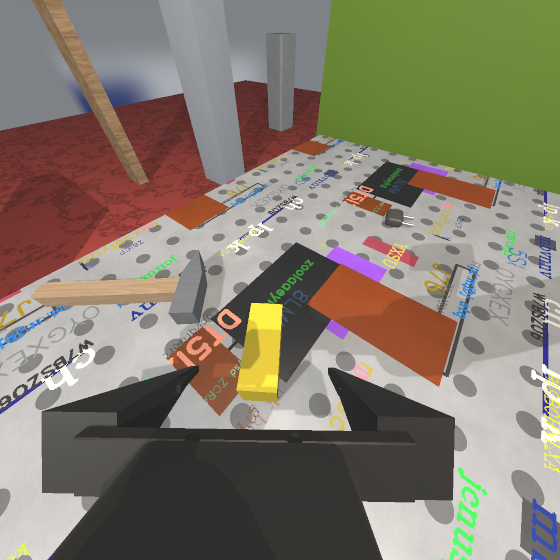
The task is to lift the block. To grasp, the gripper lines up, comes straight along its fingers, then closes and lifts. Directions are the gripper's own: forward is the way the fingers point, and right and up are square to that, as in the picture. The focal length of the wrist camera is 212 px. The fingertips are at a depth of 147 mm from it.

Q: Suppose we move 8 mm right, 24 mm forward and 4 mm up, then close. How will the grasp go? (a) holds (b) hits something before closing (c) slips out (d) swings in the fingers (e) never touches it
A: a

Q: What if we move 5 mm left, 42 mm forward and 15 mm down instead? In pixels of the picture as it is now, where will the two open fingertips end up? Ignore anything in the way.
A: (212, 364) and (312, 366)
